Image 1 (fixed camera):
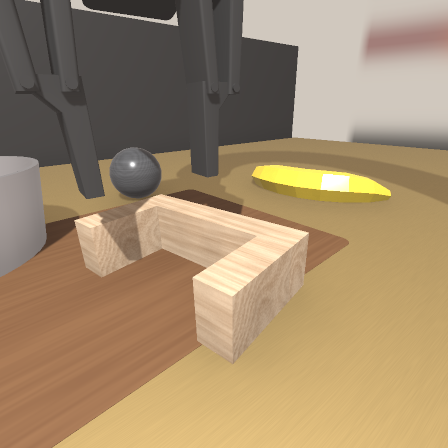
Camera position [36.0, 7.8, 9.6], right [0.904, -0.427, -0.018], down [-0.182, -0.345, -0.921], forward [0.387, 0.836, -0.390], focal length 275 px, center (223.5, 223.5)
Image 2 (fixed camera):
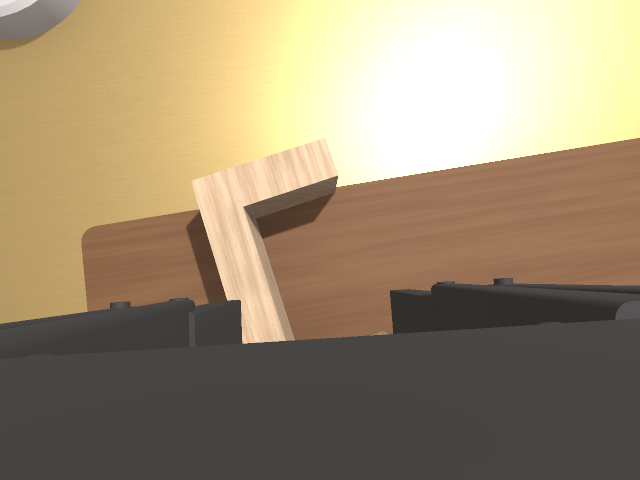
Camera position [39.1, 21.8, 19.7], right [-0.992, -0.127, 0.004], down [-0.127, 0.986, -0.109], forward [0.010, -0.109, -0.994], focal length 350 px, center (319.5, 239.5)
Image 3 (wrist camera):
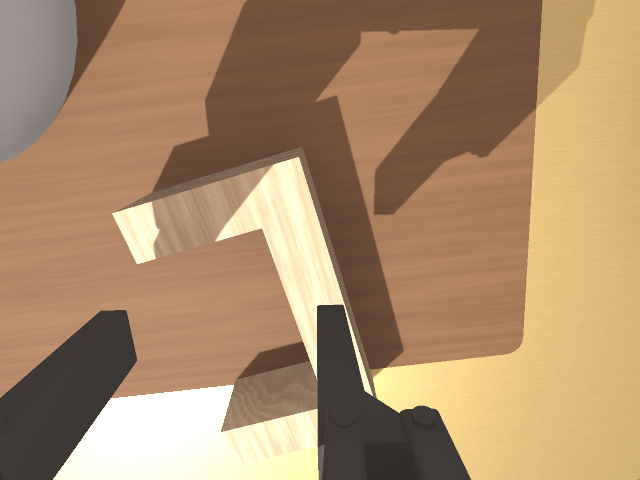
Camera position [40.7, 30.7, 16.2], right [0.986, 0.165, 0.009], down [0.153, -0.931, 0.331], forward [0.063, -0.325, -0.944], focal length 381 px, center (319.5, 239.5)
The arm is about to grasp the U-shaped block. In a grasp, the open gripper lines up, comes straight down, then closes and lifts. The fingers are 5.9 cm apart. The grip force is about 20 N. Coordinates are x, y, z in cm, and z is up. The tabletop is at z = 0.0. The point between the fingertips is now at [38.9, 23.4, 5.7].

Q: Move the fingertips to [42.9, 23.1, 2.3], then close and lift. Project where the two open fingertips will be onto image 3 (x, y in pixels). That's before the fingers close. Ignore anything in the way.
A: [267, 307] and [410, 303]

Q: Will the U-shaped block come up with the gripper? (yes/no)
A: yes

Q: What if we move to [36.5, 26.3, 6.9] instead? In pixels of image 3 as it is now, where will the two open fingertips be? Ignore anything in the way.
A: [19, 256] and [244, 251]

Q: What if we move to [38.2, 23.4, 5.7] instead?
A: [109, 332] and [295, 327]

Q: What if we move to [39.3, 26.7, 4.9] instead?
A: [157, 232] and [346, 227]

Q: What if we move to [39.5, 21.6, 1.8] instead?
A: [186, 321] and [323, 318]

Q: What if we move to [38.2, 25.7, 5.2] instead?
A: [117, 260] and [307, 255]

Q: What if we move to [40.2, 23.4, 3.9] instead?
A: [189, 311] and [350, 307]

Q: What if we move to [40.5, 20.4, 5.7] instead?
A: [177, 416] and [347, 412]
